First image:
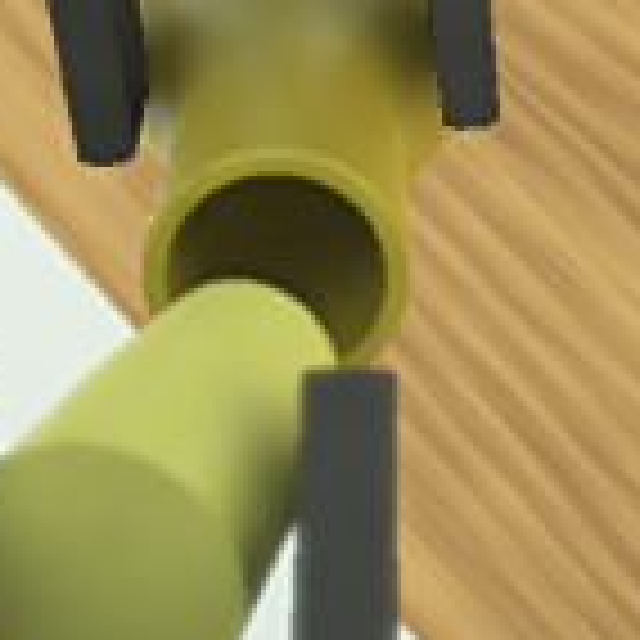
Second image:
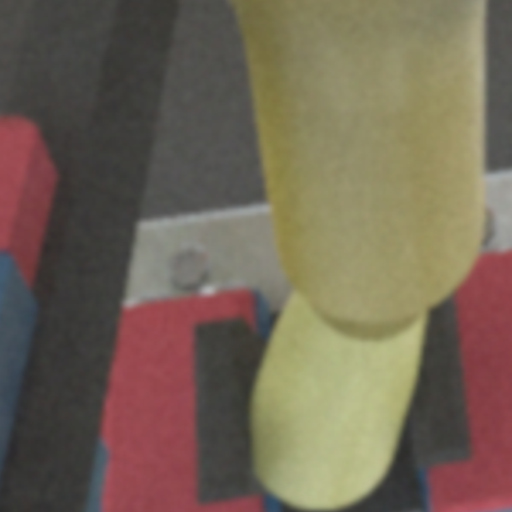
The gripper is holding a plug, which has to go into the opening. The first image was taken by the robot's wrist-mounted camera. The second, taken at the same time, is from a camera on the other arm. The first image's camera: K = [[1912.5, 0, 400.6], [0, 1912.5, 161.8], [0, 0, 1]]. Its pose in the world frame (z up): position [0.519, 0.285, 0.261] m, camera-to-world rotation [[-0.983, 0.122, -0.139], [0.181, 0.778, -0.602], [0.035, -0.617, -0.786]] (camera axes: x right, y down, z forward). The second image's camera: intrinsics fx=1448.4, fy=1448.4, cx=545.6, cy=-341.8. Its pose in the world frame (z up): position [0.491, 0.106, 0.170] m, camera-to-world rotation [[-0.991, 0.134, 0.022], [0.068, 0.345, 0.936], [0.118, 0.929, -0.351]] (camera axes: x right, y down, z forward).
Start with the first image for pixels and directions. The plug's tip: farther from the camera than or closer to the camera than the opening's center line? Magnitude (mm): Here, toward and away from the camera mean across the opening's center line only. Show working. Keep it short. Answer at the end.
The first image: tip at (244, 369), opening at (276, 278)
The second image: tip at (367, 281), opening at (380, 226)
Let g be the gap along the axis, d the offset away from the first image's camera, and s the offset to the right in the first image
s ≈ -1.2 mm
In the first image it looks 5.0 mm out along the axis: 0.38 g + 0.93 d + 0.01 s = 5.0
In the second image it looks 3.9 mm out along the axis: 0.55 g - 0.83 d - 0.08 s = 3.9
Solving: g = 9.3 mm, d = 1.6 mm
Answer: farther, 1.6 mm
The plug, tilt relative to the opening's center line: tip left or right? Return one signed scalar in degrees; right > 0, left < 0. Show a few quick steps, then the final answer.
Tip at (244, 369)
20 mm back along its center line: (115, 554)
If it were straight, that would be at (221, 563)
The difference has a component of 107.0 px left
At about 23.11 px/mm, that's 107.0 / 23.11 = 4.6 mm
Its rear end leans asin(4.6 / 20) = 13° that way, so its tip points right
Answer: 13
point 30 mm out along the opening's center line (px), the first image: (252, 542)
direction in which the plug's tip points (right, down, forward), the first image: [0.21, -0.30, 0.93]
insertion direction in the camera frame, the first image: [-0.03, -0.32, 0.95]
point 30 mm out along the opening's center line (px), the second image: (395, 427)
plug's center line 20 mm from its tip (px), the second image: (325, 415)
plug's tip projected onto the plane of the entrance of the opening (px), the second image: (361, 212)
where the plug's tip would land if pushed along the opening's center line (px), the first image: (253, 301)
